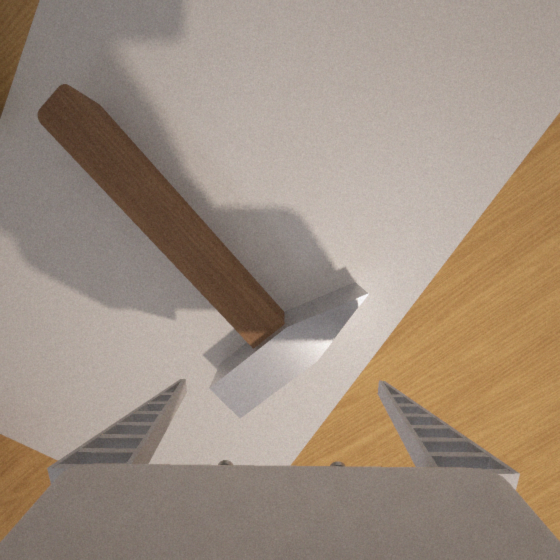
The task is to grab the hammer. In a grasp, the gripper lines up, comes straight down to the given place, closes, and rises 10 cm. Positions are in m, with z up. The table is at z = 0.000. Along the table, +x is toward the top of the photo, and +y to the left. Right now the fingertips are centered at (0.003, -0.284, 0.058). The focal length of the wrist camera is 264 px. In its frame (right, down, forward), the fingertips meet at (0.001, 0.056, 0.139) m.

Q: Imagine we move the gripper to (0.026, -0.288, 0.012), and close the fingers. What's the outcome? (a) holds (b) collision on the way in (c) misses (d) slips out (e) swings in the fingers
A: d

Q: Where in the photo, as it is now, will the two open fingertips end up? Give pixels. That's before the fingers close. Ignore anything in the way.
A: (213, 314) and (361, 315)

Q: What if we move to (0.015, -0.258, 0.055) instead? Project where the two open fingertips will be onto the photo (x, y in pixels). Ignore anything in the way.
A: (138, 362) and (328, 363)
